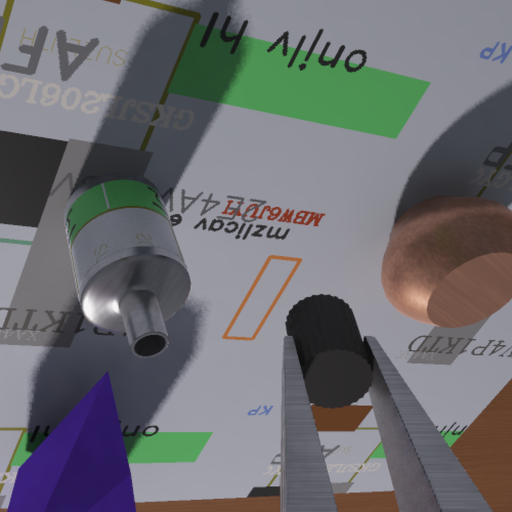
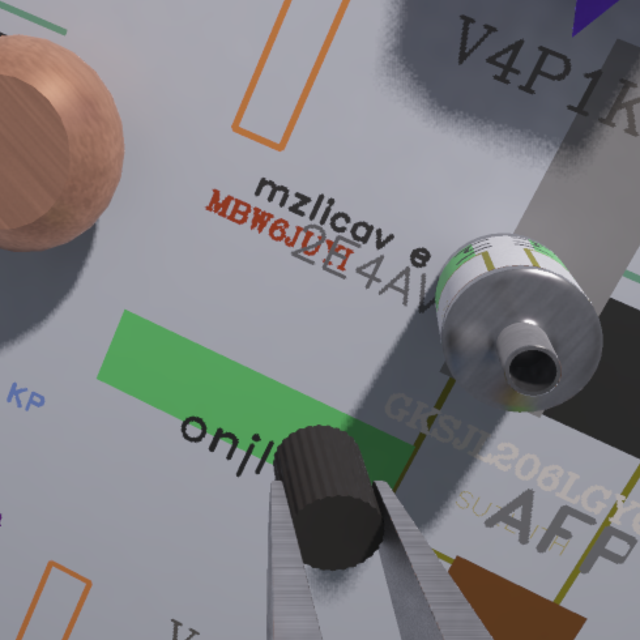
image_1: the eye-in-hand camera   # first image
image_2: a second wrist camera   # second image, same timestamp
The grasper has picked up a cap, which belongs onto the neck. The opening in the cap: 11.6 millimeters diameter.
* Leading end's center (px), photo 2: (316, 460)
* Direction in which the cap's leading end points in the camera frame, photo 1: [0.00, -0.42, 0.91]
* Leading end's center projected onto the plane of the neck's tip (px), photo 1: (296, 275)
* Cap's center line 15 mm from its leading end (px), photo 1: (330, 363)
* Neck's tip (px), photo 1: (150, 345)
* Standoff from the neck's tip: 16.2 mm
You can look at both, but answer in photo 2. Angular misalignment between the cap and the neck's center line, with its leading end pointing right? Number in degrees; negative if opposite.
-12
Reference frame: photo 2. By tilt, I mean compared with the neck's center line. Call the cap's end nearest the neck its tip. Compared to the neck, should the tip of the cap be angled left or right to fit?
Right.
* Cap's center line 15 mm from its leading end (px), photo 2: (330, 513)
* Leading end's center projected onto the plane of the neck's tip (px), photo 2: (322, 427)
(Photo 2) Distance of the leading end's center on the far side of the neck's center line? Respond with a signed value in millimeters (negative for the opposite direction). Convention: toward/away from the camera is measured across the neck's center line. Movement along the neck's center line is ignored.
10.8
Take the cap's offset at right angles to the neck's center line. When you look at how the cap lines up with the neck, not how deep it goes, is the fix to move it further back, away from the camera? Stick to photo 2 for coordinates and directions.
No
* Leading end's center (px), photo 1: (319, 322)
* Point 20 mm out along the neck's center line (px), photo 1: (167, 409)
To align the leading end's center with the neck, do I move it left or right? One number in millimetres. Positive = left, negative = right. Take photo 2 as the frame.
-42.2
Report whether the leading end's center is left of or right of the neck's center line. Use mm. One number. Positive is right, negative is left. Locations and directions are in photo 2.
-42.2
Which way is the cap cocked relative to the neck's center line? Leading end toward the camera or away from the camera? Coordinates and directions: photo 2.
Toward
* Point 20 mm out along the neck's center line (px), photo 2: (548, 409)
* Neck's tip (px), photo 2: (532, 371)
